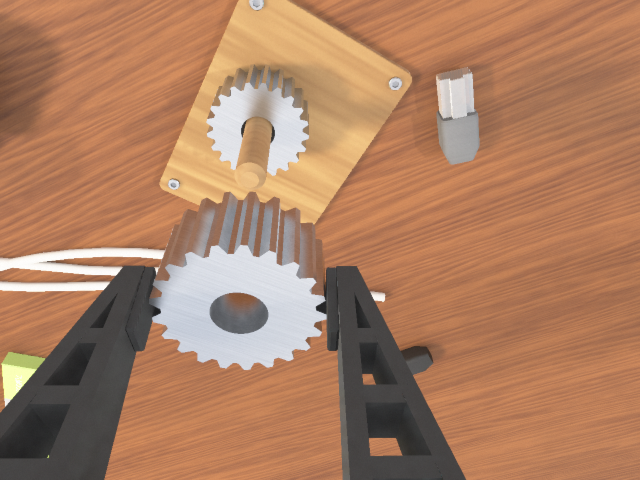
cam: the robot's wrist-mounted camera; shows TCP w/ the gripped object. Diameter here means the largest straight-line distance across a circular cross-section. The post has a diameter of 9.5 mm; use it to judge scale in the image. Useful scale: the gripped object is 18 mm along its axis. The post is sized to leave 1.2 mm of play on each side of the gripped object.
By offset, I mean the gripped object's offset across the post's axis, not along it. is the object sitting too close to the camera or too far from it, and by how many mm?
too close to the camera, 3.6 mm
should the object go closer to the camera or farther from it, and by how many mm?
farther from the camera, 3.6 mm
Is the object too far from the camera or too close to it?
Too close to the camera, by 3.6 mm.
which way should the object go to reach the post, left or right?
left
